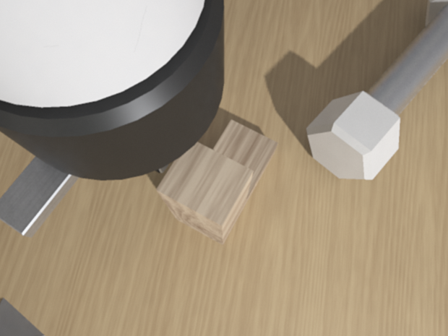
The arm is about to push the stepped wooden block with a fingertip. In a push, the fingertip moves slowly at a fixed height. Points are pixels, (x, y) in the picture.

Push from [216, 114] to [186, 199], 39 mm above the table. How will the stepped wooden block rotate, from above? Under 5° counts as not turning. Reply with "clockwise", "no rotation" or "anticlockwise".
anticlockwise
